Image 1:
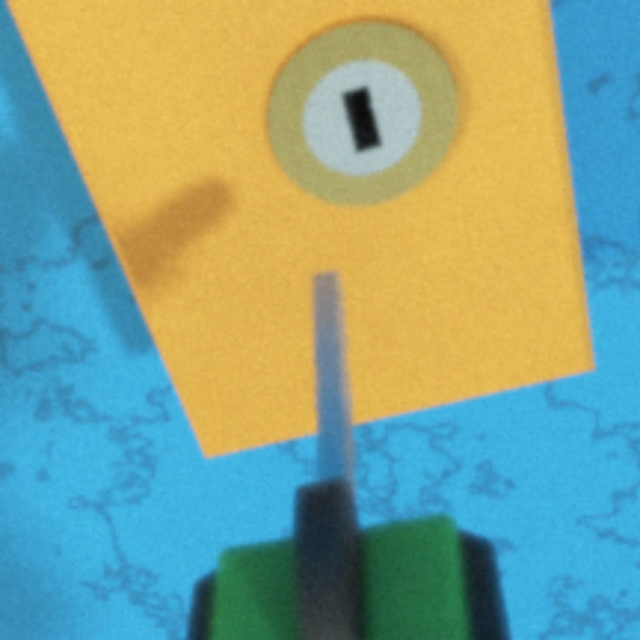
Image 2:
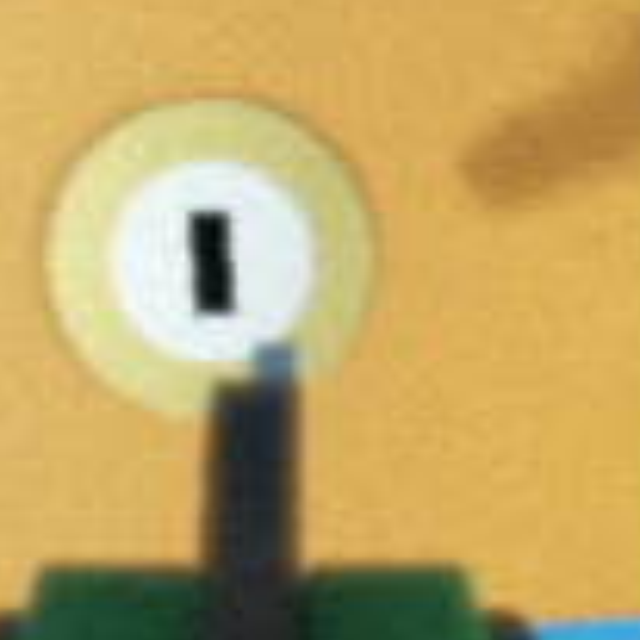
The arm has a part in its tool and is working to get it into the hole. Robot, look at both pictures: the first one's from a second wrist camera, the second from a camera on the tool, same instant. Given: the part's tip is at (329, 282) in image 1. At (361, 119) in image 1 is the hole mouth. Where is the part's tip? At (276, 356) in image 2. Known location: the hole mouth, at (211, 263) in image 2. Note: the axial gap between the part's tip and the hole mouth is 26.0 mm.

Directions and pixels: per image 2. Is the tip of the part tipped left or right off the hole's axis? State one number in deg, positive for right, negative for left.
2
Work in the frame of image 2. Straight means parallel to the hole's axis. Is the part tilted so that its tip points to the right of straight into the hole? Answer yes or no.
yes
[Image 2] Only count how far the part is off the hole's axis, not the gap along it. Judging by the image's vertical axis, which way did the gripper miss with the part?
Up
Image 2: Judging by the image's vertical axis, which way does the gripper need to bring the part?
Down
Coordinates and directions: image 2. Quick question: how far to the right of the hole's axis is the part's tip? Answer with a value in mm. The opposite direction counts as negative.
4
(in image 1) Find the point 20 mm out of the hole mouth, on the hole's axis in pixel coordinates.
(366, 229)
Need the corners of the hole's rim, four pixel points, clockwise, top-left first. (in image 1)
(340, 93), (367, 85), (382, 145), (356, 153)
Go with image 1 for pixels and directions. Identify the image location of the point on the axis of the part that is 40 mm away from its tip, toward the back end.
(344, 596)
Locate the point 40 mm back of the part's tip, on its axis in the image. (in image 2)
(256, 633)
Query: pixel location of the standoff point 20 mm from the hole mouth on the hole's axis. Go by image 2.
(206, 341)
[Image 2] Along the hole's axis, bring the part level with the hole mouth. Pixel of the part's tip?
(272, 251)
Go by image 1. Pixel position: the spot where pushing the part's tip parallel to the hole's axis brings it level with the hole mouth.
(328, 134)
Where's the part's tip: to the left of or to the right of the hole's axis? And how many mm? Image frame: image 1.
left, 4 mm
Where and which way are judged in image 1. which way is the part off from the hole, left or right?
left
